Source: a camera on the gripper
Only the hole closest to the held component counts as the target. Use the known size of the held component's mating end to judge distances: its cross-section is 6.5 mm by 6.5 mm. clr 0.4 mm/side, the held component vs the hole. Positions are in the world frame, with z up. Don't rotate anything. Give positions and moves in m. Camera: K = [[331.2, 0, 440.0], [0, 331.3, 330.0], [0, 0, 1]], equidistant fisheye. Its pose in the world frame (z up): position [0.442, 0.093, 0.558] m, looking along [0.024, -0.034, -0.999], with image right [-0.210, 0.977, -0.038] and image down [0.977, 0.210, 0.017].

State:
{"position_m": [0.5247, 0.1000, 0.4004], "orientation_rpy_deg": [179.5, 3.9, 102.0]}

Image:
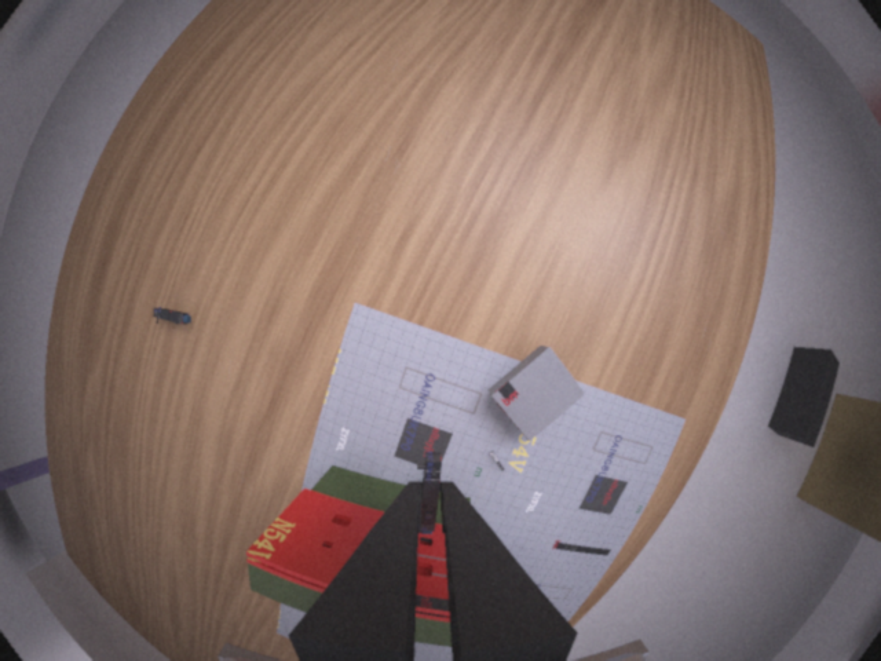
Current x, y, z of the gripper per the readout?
[0.5247, 0.1000, 0.4004]
